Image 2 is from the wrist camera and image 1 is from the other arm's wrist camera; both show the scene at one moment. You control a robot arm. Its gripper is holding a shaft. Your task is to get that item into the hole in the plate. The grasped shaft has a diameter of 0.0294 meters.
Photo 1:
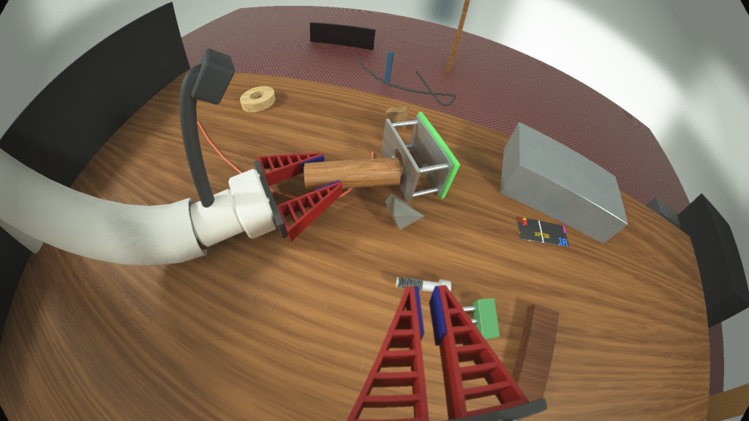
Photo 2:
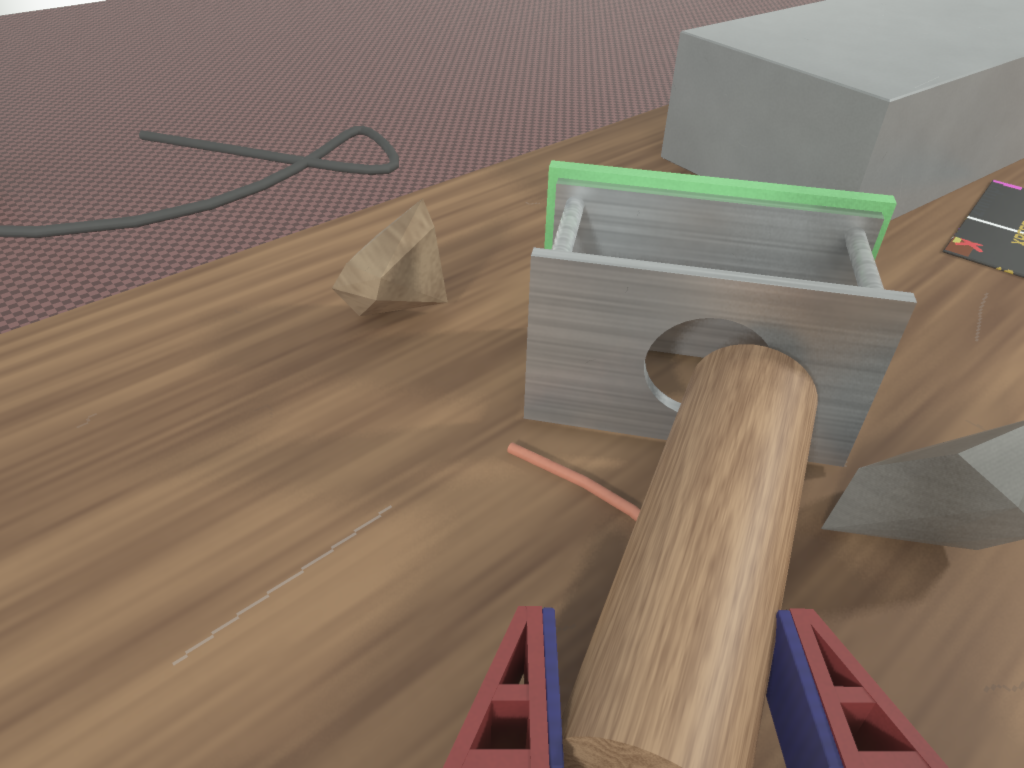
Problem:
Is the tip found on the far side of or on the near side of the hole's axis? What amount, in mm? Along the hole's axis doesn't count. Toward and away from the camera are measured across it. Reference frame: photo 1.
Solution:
near side, 5 mm

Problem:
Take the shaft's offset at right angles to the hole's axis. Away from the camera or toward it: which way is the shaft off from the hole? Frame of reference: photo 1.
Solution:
toward

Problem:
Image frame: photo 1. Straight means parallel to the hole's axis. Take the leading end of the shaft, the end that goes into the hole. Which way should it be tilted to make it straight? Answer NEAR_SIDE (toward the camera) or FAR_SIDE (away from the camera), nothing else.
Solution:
FAR_SIDE

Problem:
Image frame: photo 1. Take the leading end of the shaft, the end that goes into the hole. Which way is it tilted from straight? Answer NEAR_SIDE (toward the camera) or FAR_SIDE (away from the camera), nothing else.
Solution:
NEAR_SIDE

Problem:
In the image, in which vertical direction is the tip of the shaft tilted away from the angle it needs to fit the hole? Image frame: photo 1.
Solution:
Down

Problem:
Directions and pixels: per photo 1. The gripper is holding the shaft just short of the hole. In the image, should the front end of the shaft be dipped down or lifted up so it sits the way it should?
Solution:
up

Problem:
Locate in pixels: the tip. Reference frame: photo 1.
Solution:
[397, 171]

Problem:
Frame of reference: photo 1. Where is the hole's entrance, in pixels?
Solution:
[397, 162]

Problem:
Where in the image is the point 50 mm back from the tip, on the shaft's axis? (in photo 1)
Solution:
[350, 173]

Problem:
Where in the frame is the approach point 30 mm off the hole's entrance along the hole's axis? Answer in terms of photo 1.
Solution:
[371, 167]

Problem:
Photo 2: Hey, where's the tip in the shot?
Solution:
[751, 395]

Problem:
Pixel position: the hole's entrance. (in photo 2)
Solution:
[707, 370]

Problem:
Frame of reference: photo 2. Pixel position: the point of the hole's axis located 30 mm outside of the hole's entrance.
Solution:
[708, 457]

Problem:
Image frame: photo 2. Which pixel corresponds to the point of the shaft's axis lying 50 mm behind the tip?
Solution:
[706, 555]

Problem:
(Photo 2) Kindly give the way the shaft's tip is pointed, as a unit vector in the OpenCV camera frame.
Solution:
[0.39, -0.61, 0.69]

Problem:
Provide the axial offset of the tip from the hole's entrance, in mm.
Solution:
4 mm

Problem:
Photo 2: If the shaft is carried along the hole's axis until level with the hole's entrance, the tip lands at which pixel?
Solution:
[750, 384]

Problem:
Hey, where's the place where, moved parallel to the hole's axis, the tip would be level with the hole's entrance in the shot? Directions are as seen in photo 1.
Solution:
[400, 170]
